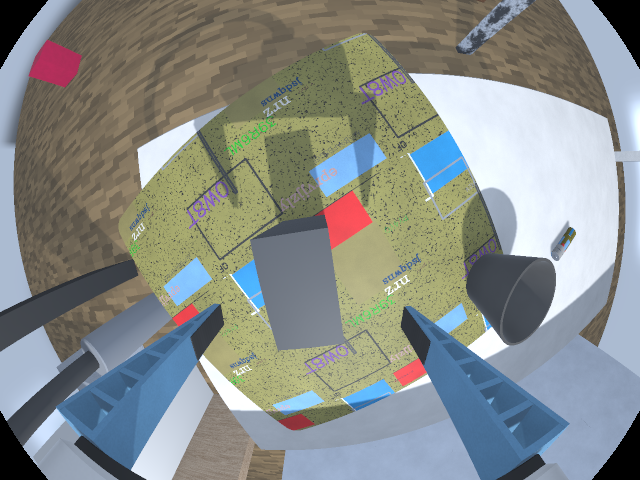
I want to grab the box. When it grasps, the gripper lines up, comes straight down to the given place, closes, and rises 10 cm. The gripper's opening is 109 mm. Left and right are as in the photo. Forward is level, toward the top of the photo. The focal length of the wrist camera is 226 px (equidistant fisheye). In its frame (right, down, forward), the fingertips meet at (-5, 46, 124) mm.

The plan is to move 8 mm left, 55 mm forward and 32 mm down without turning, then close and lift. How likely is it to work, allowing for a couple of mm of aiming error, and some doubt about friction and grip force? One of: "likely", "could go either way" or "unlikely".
could go either way
